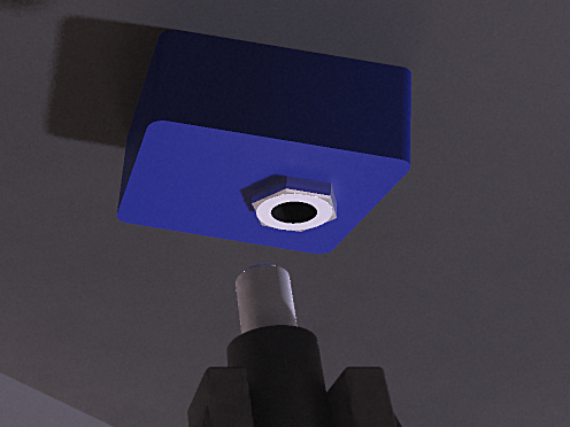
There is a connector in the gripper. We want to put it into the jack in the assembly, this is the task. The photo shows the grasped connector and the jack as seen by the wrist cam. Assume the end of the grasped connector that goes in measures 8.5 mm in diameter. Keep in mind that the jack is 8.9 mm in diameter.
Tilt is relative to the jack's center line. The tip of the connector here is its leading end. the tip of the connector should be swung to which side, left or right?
right

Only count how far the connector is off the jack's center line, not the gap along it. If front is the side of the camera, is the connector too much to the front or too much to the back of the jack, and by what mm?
Too much to the front, 25.3 mm.

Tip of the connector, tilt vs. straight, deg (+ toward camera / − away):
-9°

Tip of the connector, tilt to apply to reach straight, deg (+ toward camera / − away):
9°

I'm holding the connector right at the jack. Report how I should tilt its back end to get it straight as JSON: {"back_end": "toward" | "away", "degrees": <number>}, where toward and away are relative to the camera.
{"back_end": "away", "degrees": 9}

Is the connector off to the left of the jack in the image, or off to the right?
It's off to the left.
